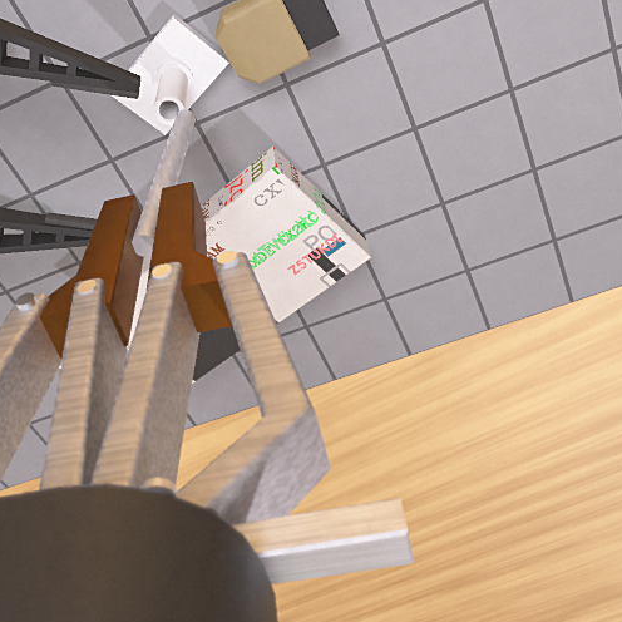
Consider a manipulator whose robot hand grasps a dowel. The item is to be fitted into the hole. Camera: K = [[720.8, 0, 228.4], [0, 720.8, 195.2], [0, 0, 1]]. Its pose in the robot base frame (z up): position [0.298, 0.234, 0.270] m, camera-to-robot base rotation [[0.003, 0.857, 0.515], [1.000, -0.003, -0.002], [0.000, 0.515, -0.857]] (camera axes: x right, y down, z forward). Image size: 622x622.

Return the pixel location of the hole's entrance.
[168, 110]

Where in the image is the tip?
[185, 118]

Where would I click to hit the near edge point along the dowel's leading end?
[187, 109]

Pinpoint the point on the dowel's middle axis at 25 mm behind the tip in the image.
[174, 152]

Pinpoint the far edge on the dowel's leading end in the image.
[184, 127]

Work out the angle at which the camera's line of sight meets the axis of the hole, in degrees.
25

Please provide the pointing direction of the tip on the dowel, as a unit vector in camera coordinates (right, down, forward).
[0.09, -0.53, 0.84]

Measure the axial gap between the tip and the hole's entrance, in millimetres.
3.2

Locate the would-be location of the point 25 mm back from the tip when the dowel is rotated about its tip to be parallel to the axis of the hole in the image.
[181, 151]

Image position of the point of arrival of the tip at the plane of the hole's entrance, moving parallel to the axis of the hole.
[186, 114]

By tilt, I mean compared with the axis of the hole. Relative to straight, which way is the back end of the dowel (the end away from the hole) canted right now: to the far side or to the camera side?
Far side

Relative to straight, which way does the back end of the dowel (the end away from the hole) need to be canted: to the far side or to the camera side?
Camera side

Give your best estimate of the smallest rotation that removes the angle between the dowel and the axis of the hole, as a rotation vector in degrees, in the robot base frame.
[-5, -1, 0]

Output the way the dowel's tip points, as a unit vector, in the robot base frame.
[-0.02, 0.09, -1.00]

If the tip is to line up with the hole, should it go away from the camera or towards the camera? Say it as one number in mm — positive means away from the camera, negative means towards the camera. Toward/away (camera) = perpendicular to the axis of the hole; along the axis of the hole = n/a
-0.4

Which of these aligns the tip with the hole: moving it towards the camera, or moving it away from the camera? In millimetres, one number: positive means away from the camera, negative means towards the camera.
-0.4

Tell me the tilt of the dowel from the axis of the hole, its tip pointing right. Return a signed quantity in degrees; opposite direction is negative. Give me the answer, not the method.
5

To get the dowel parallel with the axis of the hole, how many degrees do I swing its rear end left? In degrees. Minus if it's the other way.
-5

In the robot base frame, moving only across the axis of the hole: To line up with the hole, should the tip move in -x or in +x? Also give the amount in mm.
1.5 mm -x
